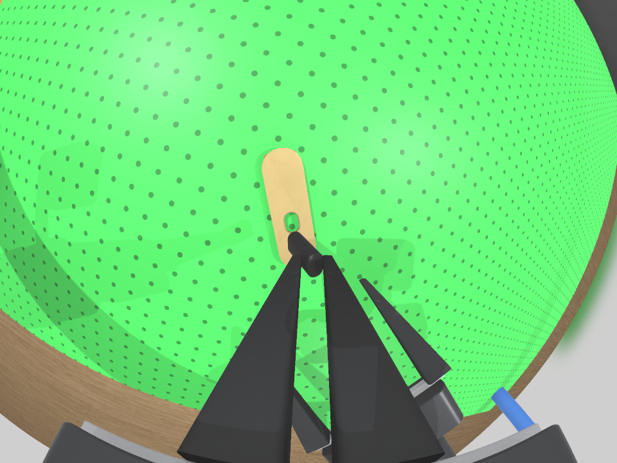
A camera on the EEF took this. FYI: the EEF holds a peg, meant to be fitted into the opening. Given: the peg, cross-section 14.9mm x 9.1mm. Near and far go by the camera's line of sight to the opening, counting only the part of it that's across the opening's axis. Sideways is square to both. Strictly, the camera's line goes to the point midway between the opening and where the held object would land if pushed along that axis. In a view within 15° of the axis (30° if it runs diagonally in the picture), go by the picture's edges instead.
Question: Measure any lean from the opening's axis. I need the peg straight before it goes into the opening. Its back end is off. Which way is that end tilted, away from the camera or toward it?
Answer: Away from the camera.

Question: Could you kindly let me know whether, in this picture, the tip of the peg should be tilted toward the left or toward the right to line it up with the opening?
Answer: The tip should be tilted toward the right.

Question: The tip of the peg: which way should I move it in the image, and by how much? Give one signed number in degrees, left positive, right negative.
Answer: -11°

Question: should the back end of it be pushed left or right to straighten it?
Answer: left

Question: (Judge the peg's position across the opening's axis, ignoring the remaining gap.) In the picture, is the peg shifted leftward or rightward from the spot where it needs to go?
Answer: It's shifted leftward.

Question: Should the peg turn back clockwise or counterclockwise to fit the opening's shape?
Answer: counterclockwise

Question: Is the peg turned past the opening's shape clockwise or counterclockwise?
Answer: clockwise

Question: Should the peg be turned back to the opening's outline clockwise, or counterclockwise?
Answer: counterclockwise
